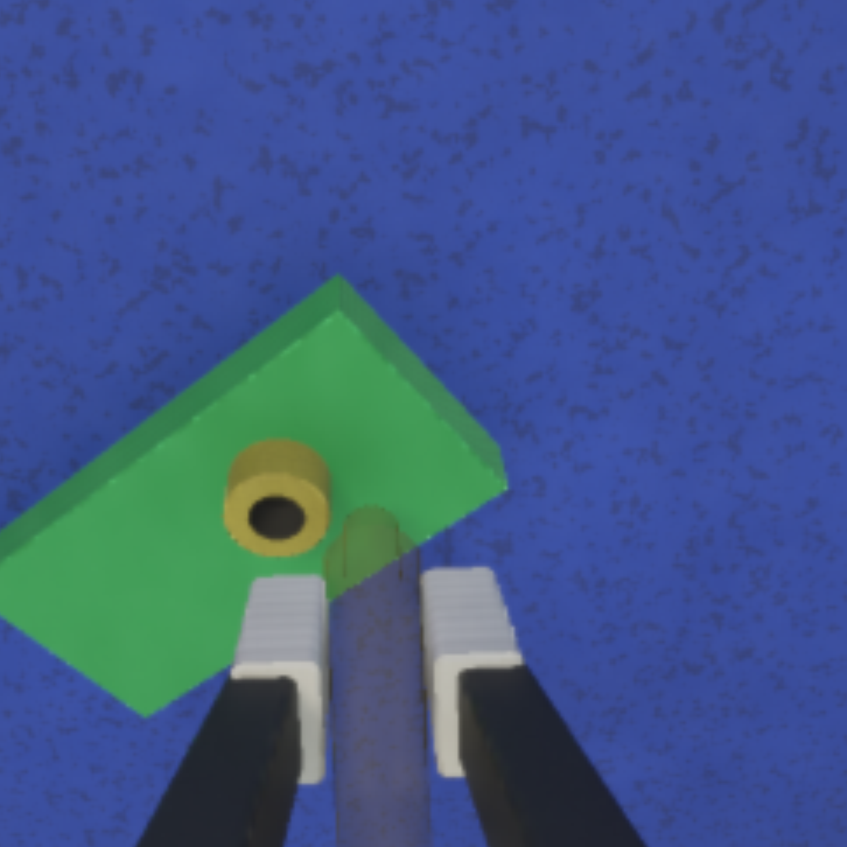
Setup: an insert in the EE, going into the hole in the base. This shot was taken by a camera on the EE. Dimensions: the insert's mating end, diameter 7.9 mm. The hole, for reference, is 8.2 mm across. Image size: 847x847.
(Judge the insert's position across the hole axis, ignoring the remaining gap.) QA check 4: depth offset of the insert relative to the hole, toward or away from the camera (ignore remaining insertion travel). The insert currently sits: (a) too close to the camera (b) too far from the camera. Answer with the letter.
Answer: b

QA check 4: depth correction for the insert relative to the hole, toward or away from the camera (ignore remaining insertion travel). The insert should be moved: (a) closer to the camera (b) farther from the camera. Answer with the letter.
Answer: a

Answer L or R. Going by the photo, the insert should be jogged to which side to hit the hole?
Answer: L

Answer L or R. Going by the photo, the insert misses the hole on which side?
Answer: R

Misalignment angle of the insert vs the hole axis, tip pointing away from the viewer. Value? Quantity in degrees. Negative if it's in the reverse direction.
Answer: 0.0
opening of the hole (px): [276, 518]
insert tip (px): [370, 526]
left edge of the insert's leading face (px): [343, 526]
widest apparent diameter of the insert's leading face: 55 px
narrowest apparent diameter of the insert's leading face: 43 px
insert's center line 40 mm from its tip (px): [380, 757]
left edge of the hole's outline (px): [247, 518]
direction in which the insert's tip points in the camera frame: [-0.03, -0.54, 0.84]
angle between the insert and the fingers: 19.4°
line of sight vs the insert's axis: 39.5°
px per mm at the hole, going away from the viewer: 5.5

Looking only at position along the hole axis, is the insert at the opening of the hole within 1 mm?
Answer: yes
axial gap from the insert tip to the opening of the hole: 0.1 mm
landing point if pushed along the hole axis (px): [370, 525]
